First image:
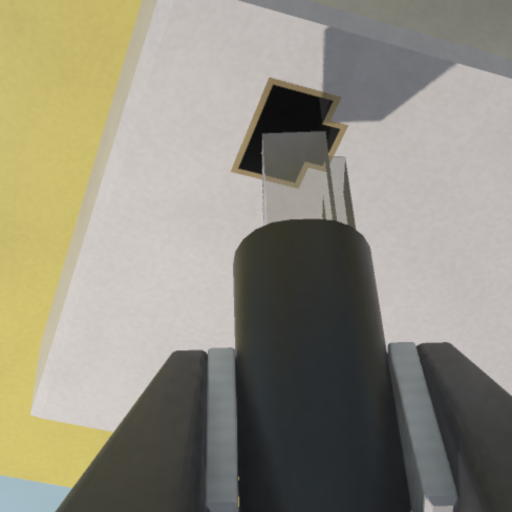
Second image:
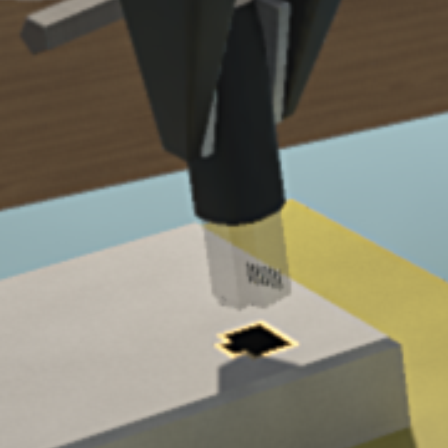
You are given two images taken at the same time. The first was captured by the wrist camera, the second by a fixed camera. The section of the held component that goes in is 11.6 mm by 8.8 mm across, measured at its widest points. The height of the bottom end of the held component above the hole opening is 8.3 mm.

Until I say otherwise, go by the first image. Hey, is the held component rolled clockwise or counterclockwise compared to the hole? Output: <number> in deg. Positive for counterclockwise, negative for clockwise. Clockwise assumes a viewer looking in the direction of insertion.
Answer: 20

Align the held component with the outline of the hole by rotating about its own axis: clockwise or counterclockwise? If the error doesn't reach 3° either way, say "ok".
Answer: clockwise

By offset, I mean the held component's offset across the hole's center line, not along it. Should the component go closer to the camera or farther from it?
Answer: Farther

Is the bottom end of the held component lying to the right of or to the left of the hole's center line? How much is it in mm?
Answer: 0.6 mm right
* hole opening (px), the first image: (284, 135)
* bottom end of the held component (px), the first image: (293, 175)
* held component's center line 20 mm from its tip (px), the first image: (304, 305)
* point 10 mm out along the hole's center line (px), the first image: (288, 190)
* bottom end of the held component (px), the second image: (252, 295)
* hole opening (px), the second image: (257, 340)
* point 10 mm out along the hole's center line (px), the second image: (250, 284)
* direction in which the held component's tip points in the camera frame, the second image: [0.09, 0.94, 0.33]
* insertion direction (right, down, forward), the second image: [0.09, 0.94, 0.32]
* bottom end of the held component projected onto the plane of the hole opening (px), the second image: (258, 342)
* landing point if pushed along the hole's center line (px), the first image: (289, 129)
